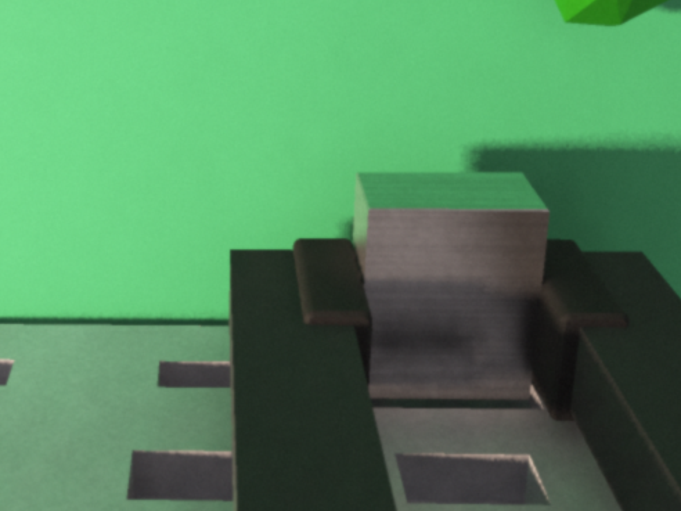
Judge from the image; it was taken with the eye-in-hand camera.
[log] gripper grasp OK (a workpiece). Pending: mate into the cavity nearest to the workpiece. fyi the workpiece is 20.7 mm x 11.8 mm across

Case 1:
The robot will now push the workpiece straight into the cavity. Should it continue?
Yes. It's lined up and straight, so push it straight in.

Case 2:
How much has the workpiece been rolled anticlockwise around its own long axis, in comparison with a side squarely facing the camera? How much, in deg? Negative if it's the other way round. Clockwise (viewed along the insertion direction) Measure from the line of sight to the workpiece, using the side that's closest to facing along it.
13

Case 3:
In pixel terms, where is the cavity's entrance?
[434, 376]

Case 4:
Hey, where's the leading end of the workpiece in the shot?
[434, 374]

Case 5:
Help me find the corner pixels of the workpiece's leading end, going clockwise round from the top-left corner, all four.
[347, 349], [505, 350], [529, 400], [358, 399]

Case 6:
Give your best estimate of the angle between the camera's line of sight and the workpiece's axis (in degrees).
59°

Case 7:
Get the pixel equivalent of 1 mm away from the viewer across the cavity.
4.1

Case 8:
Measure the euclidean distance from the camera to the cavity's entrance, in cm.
15.0 cm

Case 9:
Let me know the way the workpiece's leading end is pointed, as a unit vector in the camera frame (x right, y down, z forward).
[0.01, 0.95, 0.32]

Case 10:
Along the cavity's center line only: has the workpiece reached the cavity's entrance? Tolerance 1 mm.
yes

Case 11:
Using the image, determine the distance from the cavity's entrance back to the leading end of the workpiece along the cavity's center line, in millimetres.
0.2 mm

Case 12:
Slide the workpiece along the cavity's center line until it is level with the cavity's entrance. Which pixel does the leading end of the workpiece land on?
[434, 375]

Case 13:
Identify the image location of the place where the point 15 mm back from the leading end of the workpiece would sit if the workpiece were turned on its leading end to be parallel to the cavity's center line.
[442, 267]
